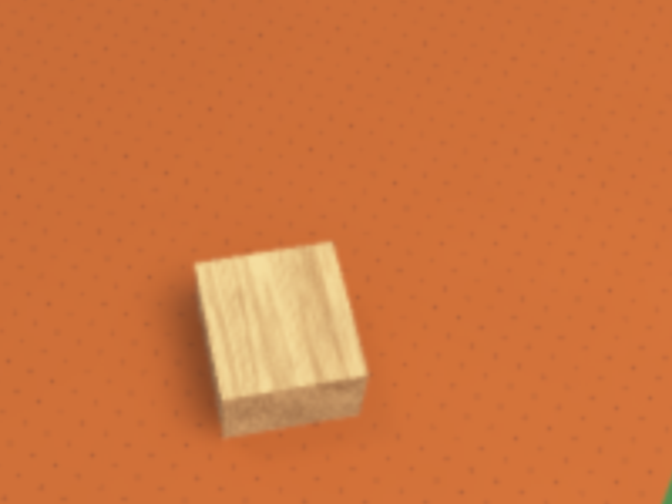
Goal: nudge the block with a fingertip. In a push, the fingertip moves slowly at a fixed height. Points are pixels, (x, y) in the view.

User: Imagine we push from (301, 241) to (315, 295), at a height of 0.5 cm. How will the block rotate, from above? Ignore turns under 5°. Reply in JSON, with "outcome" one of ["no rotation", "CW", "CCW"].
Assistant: {"outcome": "CW"}
